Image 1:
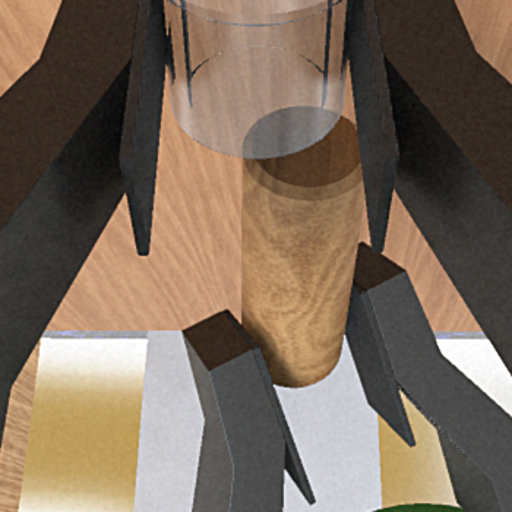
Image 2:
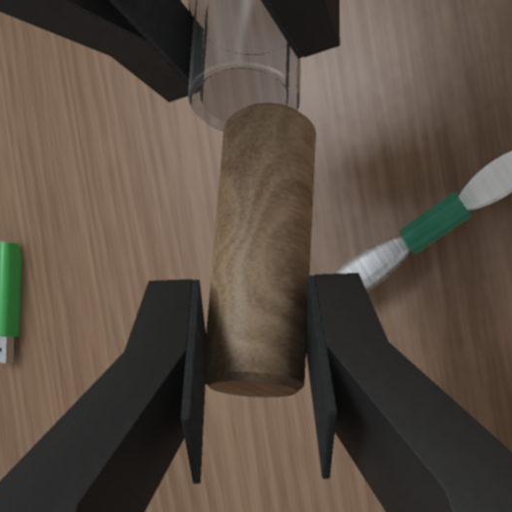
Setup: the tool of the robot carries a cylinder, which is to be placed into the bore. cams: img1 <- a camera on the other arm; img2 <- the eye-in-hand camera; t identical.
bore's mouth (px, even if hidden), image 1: (257, 95)
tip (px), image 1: (307, 144)
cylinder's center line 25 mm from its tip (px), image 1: (298, 247)
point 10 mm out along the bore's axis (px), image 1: (257, 144)
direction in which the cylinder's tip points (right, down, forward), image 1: [0.01, -0.73, -0.68]
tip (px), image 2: (270, 128)
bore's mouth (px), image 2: (243, 102)
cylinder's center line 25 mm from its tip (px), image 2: (262, 239)
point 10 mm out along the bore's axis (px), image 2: (241, 143)
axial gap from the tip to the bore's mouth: 9.0 mm
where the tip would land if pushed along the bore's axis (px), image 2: (271, 90)
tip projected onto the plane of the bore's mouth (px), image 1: (309, 100)

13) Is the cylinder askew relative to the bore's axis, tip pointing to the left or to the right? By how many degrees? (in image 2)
right, 1 deg

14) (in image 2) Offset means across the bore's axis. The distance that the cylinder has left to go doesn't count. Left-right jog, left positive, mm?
5.8 mm

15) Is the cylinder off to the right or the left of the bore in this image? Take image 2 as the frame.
The right

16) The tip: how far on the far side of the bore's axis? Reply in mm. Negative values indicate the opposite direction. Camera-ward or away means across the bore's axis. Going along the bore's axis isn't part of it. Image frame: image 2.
-4.4

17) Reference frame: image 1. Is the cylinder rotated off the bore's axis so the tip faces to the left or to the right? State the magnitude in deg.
right, 1 deg
